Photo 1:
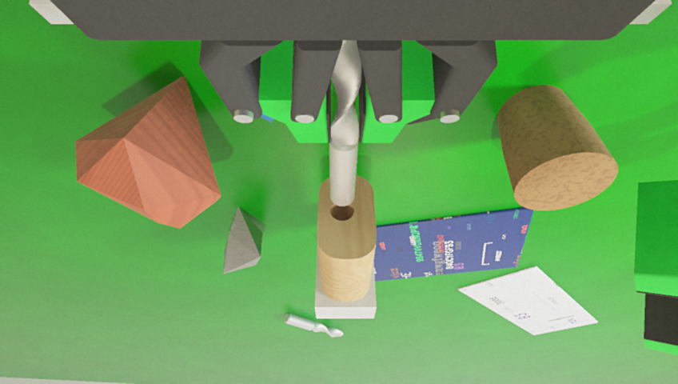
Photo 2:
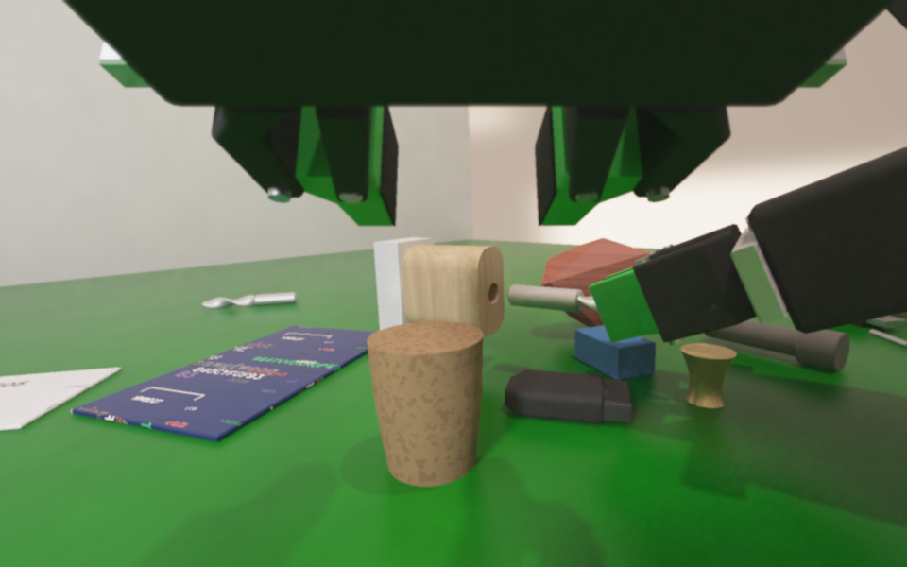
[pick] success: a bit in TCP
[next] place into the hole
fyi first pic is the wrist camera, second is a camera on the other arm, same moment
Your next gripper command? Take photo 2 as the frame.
It's lined up and straight, so slide it straight in.
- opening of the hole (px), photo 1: [342, 210]
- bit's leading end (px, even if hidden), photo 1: [342, 197]
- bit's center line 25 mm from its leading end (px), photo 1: [343, 157]
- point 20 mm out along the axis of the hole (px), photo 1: [342, 182]
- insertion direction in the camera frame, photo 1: [0.00, 0.60, 0.80]
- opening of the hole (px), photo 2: [493, 293]
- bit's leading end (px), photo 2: [511, 295]
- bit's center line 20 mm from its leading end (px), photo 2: [550, 298]
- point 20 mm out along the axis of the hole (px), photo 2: [531, 296]
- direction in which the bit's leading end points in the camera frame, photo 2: [-0.82, -0.07, 0.56]
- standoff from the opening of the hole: 9.8 mm
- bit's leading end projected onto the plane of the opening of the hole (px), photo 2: [493, 293]
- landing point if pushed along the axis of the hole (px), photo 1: [342, 210]
